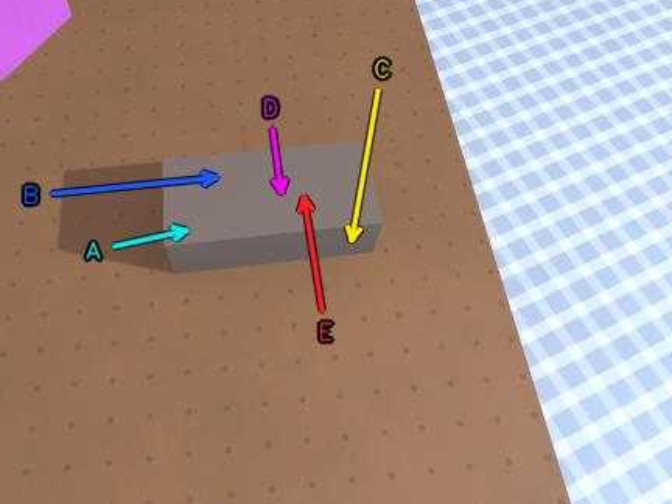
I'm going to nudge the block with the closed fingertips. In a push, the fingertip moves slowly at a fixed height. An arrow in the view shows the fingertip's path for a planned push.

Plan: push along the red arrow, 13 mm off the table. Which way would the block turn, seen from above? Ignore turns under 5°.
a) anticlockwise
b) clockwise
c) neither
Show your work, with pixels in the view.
The push goes from (322, 310) to (304, 197).
In the view, it goes mostly up.
The center of mass is at (269, 206).
The push's line passes right of the center of mass.
Pushing up, right of the center of mass, turns it counterclockwise.
Answer: a
